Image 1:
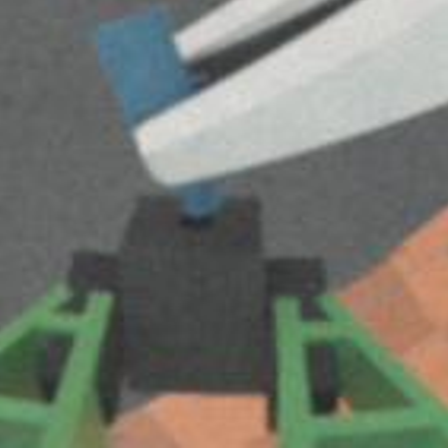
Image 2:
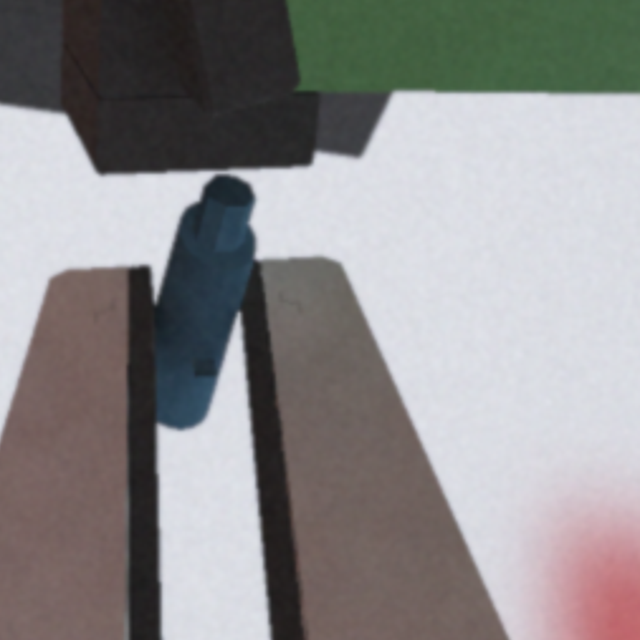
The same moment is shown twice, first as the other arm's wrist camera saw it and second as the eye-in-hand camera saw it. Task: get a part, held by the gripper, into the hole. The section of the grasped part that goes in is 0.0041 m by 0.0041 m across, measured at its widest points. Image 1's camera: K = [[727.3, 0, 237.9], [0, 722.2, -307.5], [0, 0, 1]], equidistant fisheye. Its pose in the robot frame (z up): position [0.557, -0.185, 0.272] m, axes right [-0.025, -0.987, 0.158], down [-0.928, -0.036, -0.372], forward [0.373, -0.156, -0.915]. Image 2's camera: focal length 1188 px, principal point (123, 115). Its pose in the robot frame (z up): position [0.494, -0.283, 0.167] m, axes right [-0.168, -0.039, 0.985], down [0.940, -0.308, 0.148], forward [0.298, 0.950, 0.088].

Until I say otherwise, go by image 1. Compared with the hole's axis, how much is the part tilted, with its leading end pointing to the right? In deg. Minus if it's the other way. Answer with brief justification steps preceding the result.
Leading end at (206, 208)
20 mm back along its center line: (142, 62)
If it were straight, that would be at (204, 55)
The difference has a component of 62.1 px to the left
At about 8.8 px/mm, that's 62.1 / 8.8 = 7.1 mm
Its tail end leans asin(7.1 / 20) = 21° that way, so its leading end points to the right
Final answer: 21

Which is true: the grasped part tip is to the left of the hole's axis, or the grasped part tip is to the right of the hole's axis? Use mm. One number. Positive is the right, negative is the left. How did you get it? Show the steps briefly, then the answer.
Leading end at (206, 208), hole at (195, 222)
Gap along the axis ≈ 4.2 mm
Pushed straight in, it lands at (206, 236)
Its miss has a component of 11.4 px to the right
Scale that way ≈ 8.3 px/mm
Offset = 11.4 / 8.3 = 1.4 mm
Final answer: 1.4

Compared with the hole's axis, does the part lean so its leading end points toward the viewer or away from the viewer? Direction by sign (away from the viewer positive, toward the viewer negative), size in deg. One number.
-5

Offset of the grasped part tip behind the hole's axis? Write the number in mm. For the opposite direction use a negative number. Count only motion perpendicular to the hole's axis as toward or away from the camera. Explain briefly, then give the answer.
Image 1: leading end at (206, 208), hole at (195, 222)
Image 2: leading end at (230, 190), hole at (178, 137)
Let g be the gap along the axis, d the offset away from image 1's camera, and s the offset to the right in image 1
s ≈ 1.4 mm
In image 1 it looks 1.7 mm out along the axis: 0.89 g + 0.46 d = 1.7
In image 2 it looks 4.4 mm across the axis (right is positive): -0.98 d + 0.2 s = 4.4
Solving: g = 4.1 mm, d = -4.2 mm
Final answer: -4.2
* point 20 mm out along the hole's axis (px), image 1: (192, 79)
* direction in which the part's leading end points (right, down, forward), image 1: [0.36, 0.89, -0.29]
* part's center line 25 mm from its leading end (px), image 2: (173, 386)
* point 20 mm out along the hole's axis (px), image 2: (167, 356)
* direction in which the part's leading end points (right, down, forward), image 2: [0.16, -0.78, -0.61]
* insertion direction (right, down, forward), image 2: [0.04, -0.95, -0.31]
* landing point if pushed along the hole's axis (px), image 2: (233, 142)
